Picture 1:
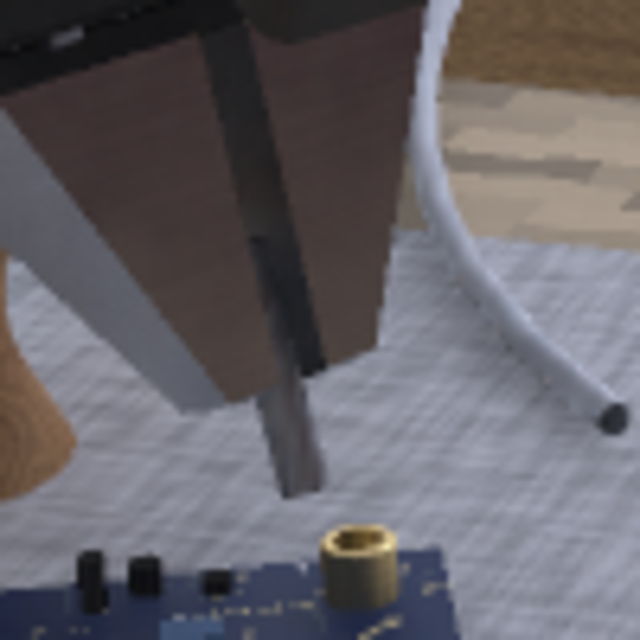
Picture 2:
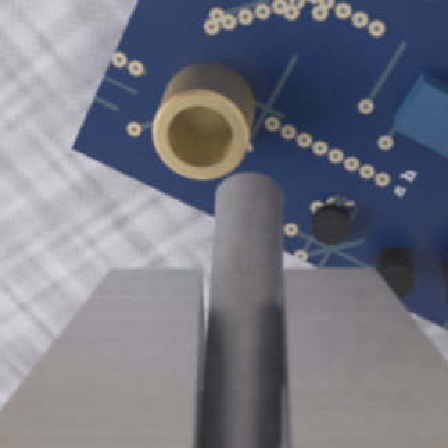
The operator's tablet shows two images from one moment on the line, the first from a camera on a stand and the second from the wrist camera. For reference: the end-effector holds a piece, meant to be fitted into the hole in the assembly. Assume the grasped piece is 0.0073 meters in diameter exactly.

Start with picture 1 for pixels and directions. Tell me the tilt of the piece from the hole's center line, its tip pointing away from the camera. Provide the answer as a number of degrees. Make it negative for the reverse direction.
-16
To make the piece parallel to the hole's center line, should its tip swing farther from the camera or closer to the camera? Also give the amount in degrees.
16 degrees farther
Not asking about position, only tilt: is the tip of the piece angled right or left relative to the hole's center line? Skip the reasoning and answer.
right
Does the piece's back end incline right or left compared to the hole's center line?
left
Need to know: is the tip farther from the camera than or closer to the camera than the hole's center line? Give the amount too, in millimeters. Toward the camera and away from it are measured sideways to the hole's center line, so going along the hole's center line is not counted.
0.5 mm closer
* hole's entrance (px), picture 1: [358, 539]
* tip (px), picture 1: [306, 491]
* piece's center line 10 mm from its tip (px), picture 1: [288, 424]
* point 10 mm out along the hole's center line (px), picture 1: [354, 475]
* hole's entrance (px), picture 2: [200, 137]
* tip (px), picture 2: [250, 196]
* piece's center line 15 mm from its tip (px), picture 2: [245, 309]
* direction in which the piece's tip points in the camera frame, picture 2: [0.03, -0.78, 0.62]
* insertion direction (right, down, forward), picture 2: [0.08, -0.53, 0.85]
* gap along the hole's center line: 8.4 mm
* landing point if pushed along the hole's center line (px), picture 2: [255, 162]
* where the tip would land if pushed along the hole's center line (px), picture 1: [309, 544]
